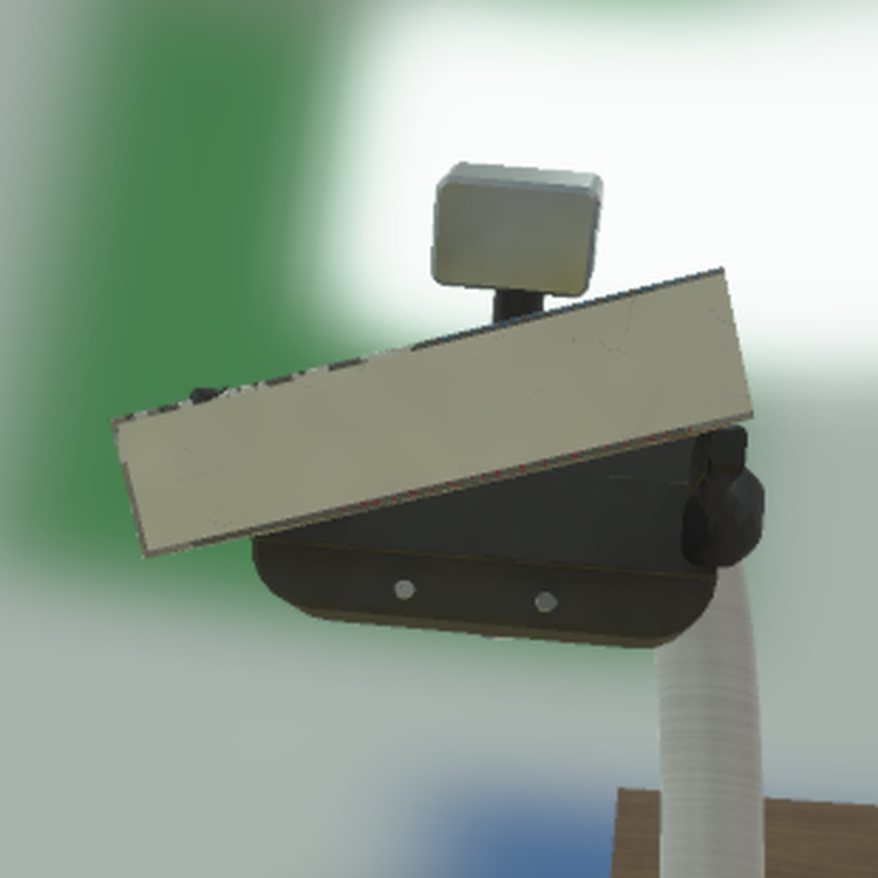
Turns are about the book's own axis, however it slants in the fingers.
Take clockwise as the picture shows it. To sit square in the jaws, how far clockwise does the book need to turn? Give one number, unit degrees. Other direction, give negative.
17
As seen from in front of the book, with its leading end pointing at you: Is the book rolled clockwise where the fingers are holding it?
No
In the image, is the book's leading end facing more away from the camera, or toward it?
Toward
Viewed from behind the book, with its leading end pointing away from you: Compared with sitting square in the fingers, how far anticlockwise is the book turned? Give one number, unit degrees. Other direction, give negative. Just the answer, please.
-17
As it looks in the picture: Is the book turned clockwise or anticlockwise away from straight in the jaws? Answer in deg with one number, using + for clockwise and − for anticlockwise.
-17
